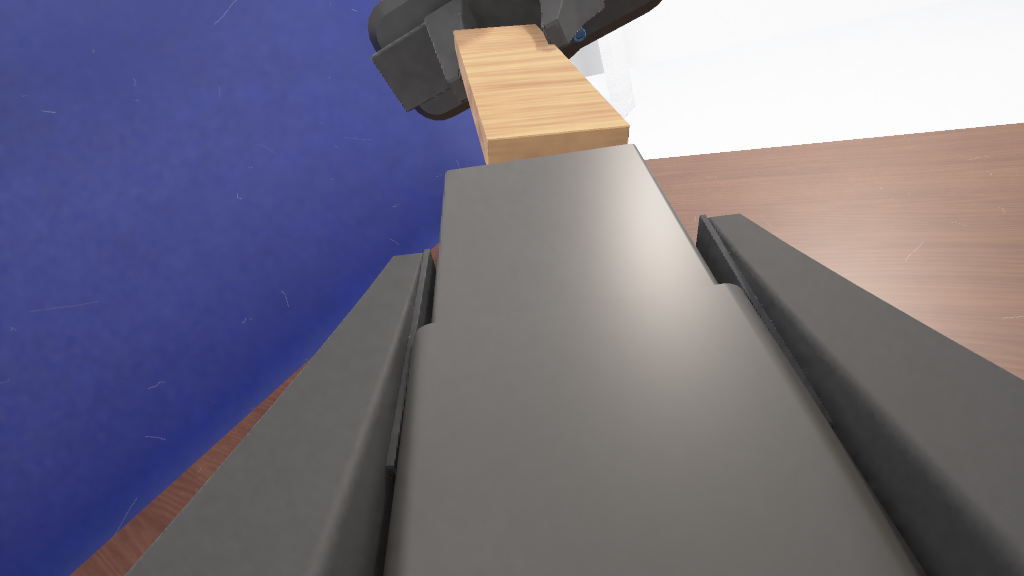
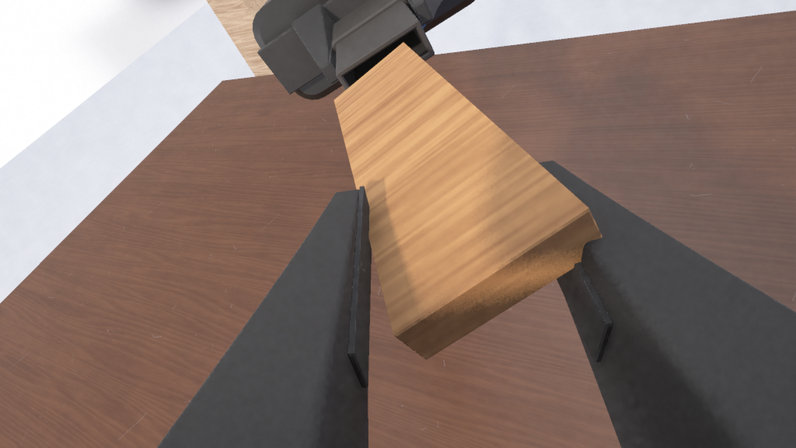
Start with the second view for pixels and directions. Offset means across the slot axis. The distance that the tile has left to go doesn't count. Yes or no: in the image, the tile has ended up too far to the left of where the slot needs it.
Yes
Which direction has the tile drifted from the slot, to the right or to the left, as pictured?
It has drifted to the left.
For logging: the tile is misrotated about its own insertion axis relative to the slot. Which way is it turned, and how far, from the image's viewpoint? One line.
counterclockwise 5 degrees
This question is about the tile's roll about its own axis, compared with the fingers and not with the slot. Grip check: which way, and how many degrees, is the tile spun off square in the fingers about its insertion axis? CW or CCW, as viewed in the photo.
CCW 26°
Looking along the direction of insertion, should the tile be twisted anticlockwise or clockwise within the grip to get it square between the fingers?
clockwise
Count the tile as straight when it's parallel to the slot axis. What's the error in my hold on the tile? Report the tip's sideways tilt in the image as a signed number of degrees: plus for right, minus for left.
-6°
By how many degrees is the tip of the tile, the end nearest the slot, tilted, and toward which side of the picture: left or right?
6° to the left
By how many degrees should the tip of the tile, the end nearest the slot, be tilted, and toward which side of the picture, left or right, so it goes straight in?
6° to the right
